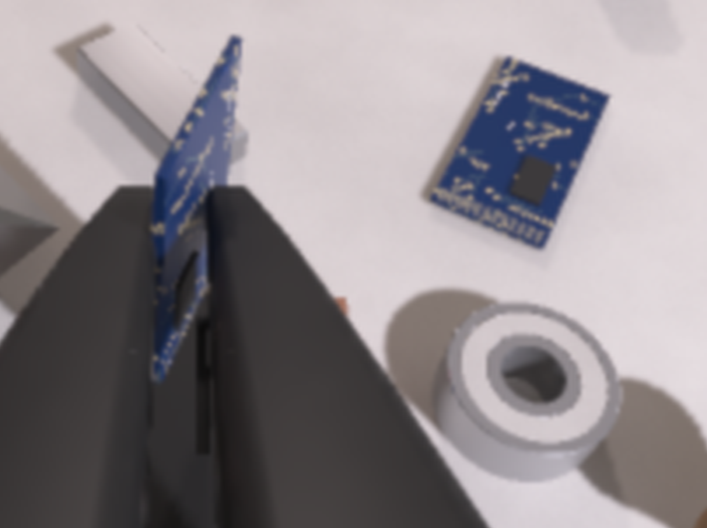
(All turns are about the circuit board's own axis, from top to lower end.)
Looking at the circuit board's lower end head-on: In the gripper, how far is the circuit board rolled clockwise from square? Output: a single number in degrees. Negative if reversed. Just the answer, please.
-22

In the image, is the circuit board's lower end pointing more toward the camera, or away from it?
Away
